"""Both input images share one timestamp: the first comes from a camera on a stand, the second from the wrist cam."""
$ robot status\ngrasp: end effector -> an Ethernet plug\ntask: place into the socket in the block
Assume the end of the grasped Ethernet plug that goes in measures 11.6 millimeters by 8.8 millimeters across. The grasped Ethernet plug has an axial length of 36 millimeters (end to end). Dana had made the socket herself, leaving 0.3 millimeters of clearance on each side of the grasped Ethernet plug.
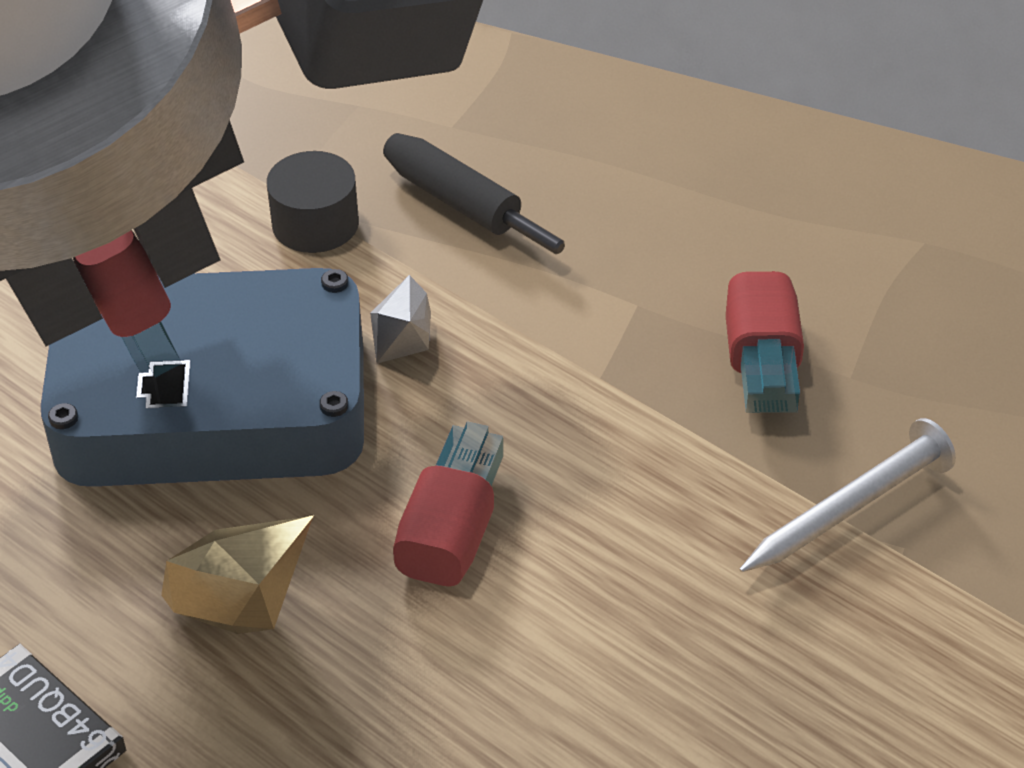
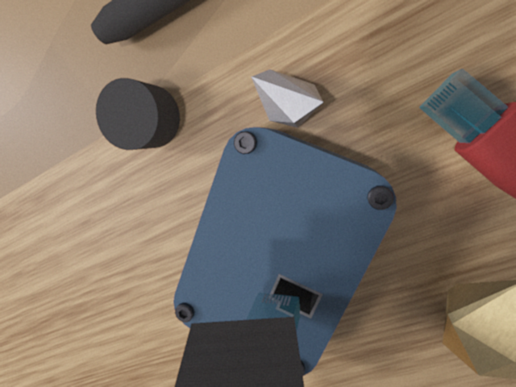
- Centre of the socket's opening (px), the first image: [168, 384]
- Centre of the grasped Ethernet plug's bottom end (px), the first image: [160, 355]
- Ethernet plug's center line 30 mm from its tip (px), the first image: [110, 259]
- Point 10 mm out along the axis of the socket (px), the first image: [162, 352]
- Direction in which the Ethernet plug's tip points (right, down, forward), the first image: [0.22, 0.67, 0.71]
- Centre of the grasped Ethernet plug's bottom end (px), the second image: [279, 303]
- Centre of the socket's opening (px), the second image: [294, 296]
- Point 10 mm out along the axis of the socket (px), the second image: [290, 315]
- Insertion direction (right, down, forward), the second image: [0.23, -0.19, 0.96]
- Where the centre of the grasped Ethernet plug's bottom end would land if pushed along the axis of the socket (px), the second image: [282, 294]
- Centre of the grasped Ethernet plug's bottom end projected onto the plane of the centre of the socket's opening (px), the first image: [163, 372]
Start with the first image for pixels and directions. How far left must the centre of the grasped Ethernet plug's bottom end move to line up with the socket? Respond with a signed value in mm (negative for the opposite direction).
-1
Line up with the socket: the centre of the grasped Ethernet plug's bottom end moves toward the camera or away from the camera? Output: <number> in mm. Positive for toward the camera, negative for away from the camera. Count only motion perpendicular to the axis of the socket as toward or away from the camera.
+4
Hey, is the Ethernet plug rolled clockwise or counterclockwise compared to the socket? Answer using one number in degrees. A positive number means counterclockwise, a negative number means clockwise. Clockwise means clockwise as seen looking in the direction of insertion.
+25
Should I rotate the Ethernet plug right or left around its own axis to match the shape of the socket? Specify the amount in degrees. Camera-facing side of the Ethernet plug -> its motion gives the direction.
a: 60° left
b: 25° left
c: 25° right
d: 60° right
b
